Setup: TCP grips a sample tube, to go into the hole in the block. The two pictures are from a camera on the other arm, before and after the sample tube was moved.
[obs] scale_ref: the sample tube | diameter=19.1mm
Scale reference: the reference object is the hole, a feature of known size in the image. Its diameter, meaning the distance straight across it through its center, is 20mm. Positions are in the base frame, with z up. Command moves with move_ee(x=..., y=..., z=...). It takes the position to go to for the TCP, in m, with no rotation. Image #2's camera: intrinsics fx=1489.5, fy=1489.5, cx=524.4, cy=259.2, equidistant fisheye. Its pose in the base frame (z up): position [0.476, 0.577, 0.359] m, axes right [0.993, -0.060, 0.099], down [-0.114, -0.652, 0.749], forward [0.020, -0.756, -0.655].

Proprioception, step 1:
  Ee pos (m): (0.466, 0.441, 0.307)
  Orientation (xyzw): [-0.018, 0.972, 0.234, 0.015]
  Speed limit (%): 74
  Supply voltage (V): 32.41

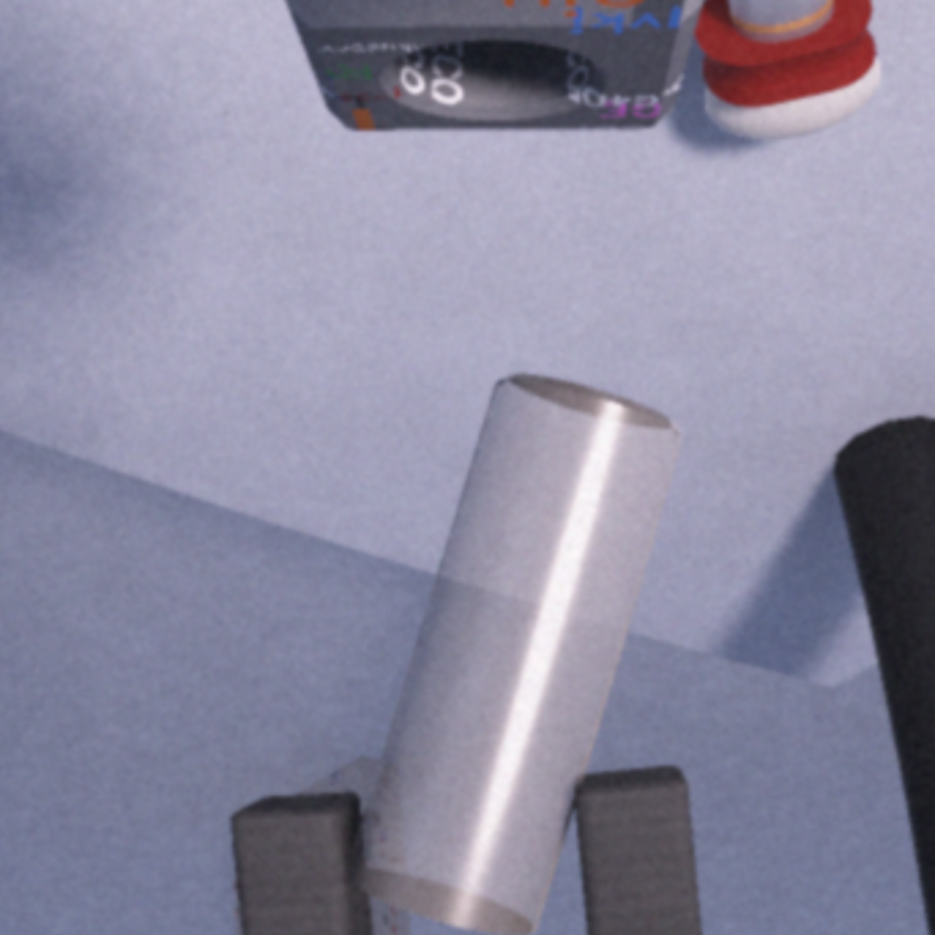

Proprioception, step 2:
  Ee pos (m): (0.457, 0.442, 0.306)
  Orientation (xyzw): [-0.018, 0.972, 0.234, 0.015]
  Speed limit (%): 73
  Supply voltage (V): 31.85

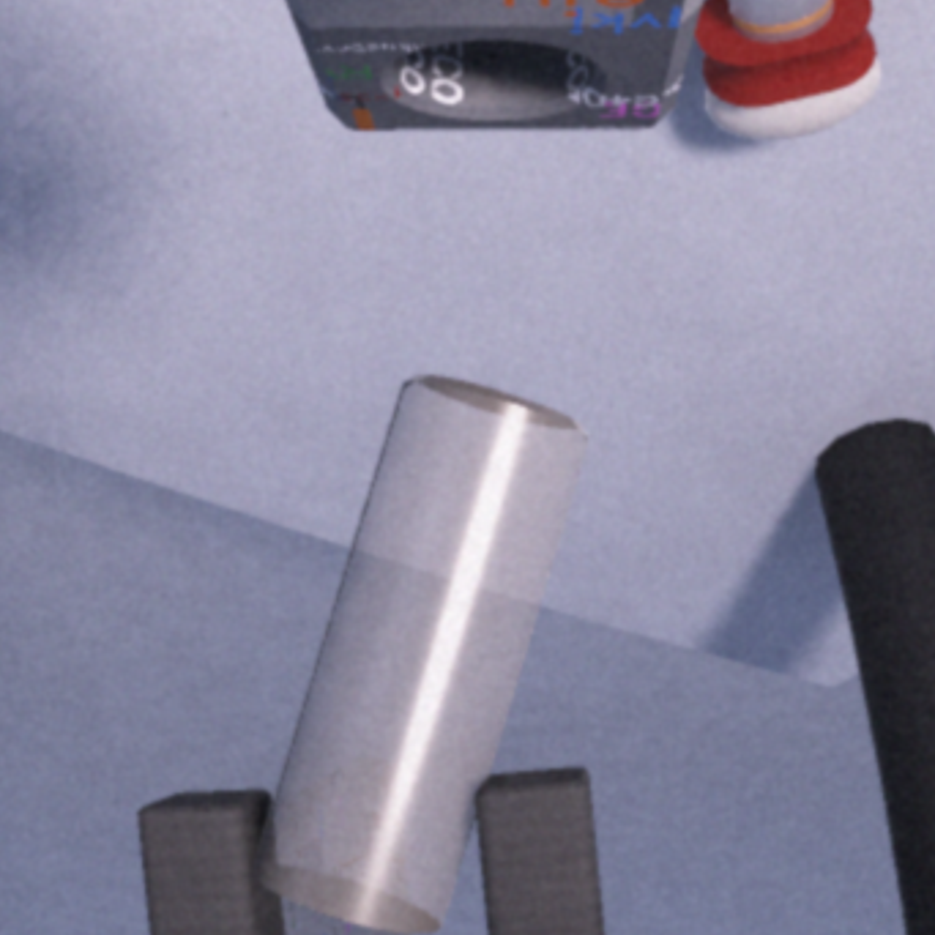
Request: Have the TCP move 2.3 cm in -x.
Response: move_ee(x=0.434, y=0.442, z=0.306)
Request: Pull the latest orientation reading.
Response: [-0.018, 0.972, 0.234, 0.015]
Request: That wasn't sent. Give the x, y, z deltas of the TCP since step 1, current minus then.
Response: (-0.009, 0.001, -0.001)
